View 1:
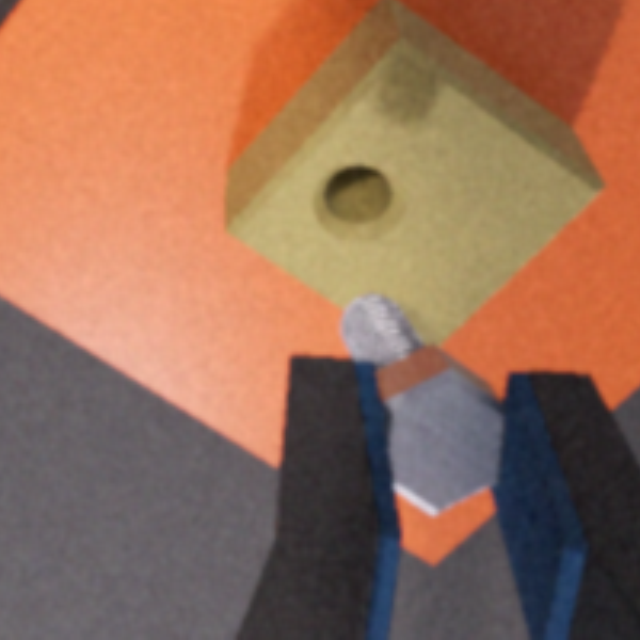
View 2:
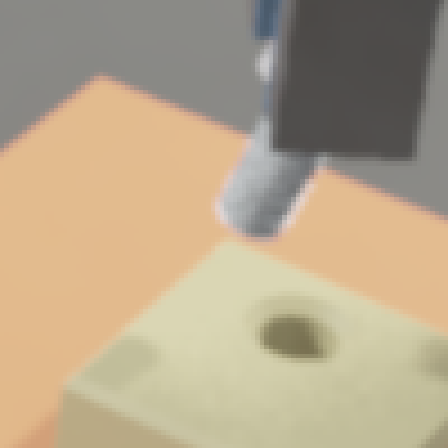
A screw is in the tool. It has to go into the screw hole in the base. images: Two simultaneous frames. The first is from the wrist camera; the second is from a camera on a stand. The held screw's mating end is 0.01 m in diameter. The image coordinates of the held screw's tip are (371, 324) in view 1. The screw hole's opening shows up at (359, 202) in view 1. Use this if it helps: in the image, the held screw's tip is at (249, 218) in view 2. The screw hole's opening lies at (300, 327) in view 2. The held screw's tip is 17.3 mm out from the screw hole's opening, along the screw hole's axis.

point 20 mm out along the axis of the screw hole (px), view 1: (375, 287)
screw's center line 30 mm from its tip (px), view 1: (442, 442)
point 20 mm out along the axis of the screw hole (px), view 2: (318, 203)
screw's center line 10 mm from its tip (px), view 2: (279, 164)
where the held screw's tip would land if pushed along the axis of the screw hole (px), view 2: (234, 325)
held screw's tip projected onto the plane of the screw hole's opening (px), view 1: (357, 248)
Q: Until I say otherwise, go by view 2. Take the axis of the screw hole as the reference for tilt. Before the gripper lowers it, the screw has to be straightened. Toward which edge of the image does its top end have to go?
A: Left
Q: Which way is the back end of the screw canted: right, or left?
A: It's canted right.
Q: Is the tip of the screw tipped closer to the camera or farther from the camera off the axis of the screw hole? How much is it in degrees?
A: farther, 5.2°
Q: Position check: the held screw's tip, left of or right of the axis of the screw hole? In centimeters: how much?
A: left, 0.87 cm
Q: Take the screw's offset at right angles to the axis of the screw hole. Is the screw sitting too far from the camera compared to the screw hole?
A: No
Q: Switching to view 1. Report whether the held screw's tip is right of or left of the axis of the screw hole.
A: left
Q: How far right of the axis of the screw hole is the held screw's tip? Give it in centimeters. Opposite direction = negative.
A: -0.17
